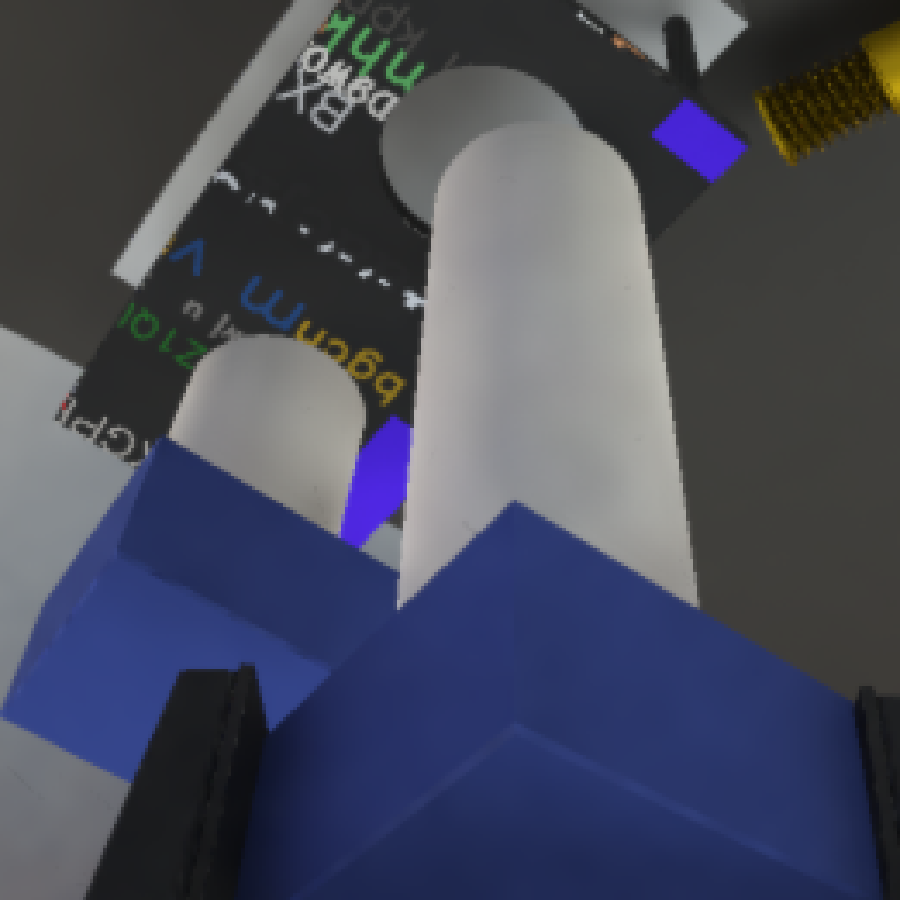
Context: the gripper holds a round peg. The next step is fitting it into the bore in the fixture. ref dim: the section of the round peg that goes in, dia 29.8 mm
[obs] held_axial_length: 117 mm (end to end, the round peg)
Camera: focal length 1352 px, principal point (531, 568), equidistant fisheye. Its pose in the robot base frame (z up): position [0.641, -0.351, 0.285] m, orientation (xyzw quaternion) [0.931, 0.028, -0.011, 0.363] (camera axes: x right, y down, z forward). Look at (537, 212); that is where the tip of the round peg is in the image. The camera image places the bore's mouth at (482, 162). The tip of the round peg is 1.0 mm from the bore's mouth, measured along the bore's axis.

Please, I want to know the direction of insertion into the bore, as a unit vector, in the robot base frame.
[0.00, 0.00, -1.00]
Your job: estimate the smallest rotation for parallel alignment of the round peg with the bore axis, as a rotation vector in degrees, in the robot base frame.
[-2, -3, 0]
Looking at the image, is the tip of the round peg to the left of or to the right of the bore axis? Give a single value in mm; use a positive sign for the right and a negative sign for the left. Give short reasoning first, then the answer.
Tip at (537, 212), bore at (482, 162)
Gap along the axis ≈ 1.0 mm
Pushed straight in, it lands at (538, 209)
Its miss has a component of 60.5 px to the right
Scale that way ≈ 6.95 px/mm
Offset = 60.5 / 6.95 = 8.7 mm
Answer: 8.7
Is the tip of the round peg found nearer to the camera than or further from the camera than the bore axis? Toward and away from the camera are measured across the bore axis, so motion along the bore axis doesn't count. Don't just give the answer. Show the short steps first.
Tip at (537, 212), bore at (482, 162)
Gap along the axis ≈ 1.0 mm
Pushed straight in, it lands at (538, 209)
Its miss has a component of 40.3 px further from the camera
Scale that way ≈ 6.14 px/mm
Offset = 40.3 / 6.14 = 6.6 mm
Answer: further
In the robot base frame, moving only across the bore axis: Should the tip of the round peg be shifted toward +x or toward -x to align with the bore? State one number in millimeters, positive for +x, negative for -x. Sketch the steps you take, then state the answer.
Move to the right ≈ -8.7 mm, along [1.00, -0.07, 0.00]
Move further from the camera ≈ -6.6 mm, along [-0.07, -1.00, 0.00]
x: -8.7 × 1.0 + -6.6 × -0.07 = -8.2 mm
Answer: -8.2
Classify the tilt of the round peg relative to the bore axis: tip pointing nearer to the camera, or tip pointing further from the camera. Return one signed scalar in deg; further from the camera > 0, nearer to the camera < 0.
-1
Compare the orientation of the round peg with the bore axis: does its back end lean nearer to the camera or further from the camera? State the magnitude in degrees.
further, 1 degree
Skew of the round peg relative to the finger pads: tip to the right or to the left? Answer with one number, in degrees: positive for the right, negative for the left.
-3
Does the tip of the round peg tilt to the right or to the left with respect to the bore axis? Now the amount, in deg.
left, 3 degrees
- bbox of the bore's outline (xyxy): [377, 64, 589, 253]
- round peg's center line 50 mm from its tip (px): (543, 425)
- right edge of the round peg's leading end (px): (639, 222)
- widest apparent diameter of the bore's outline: 211 px
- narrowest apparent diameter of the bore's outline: 187 px
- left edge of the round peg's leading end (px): (435, 203)
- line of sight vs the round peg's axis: 29 degrees
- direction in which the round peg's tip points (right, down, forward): [-0.01, -0.70, 0.71]
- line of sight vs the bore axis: 26 degrees
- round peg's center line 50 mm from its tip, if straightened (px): (522, 414)
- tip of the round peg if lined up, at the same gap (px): (482, 165)
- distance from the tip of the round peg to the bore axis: 10.9 mm
